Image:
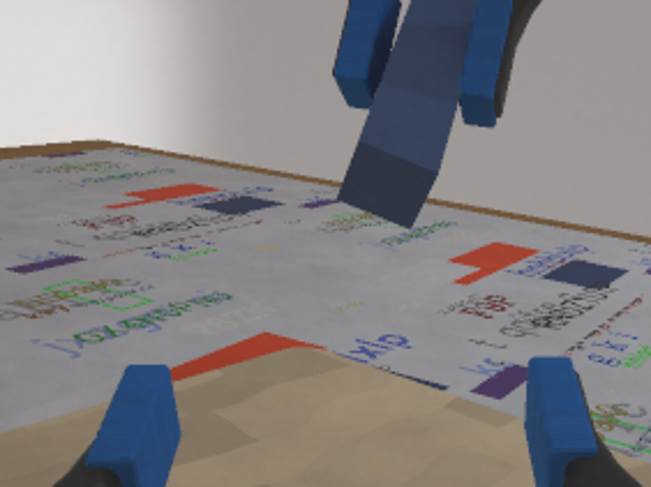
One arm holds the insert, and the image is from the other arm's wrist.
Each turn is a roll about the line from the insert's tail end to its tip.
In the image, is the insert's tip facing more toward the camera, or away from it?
toward
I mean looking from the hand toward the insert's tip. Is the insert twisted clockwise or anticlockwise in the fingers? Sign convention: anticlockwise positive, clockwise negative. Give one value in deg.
+20
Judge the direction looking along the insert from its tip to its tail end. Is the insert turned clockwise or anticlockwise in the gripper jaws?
clockwise
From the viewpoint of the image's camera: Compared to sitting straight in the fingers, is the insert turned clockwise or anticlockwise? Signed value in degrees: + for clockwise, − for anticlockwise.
+20
